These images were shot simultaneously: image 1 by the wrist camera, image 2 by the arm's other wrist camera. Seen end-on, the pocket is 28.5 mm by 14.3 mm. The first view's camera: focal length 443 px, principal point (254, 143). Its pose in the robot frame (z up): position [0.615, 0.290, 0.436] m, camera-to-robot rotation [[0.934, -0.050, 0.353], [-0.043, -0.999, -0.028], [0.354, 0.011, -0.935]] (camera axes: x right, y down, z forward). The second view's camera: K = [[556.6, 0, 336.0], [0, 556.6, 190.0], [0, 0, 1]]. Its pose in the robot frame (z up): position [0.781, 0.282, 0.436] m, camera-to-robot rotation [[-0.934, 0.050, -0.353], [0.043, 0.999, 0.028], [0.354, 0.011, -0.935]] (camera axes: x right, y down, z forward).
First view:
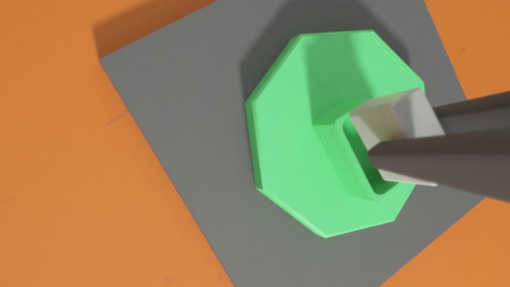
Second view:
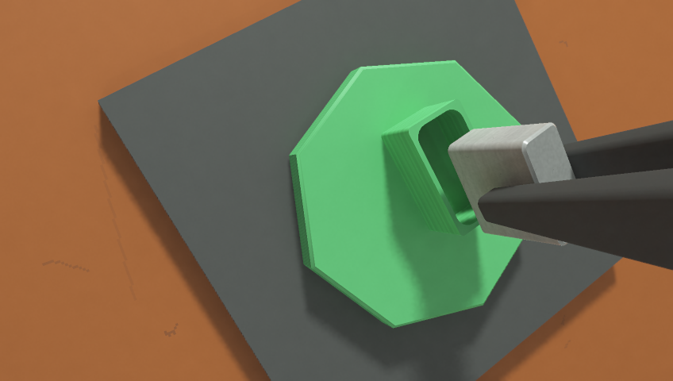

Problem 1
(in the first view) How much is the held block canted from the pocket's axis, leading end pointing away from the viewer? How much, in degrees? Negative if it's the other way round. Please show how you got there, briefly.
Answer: Leading end at (378, 139)
10 mm back along its center line: (396, 138)
If it were straight, that would be at (400, 139)
The difference has a component of 3.2 px toward the viewer
At about 2.83 px/mm, that's 3.2 / 2.83 = 1.1 mm
Its rear end leans asin(1.1 / 10) = 6° that way, so its leading end points away from the viewer
Answer: 6
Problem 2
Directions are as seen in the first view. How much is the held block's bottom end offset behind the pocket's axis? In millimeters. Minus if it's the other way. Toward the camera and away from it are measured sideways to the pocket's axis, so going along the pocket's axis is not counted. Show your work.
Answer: The first view: leading end at (378, 139), pocket at (374, 150)
The second view: leading end at (479, 181), pocket at (460, 167)
Let g be the gap along the axis, d the offset away from the first view's camera, and s the offset downward in the first view
s ≈ -3.5 mm
In the first view it looks 1.1 mm out along the axis: 0.59 g + 0.81 d + 0.02 s = 1.1
In the second view it looks 4.4 mm out along the axis: 0.55 g - 0.83 d + 0.06 s = 4.4
Solving: g = 5.0 mm, d = -2.2 mm
Answer: -2.2
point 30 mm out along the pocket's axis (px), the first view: (444, 153)
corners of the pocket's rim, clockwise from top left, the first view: (338, 123), (372, 101), (408, 175), (377, 199)
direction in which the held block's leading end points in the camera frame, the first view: [-0.25, 0.02, 0.97]
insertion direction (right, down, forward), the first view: [-0.35, -0.01, 0.94]
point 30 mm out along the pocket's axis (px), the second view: (543, 163)
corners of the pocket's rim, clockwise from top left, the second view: (413, 131), (456, 104), (503, 201), (463, 230)
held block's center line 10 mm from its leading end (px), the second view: (509, 183)
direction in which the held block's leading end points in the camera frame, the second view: [-0.46, -0.04, 0.89]
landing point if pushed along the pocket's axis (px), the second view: (467, 181)
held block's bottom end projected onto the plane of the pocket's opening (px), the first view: (369, 139)
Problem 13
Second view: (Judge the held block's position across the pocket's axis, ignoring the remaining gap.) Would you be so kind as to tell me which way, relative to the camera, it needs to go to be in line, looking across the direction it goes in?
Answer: Toward the camera
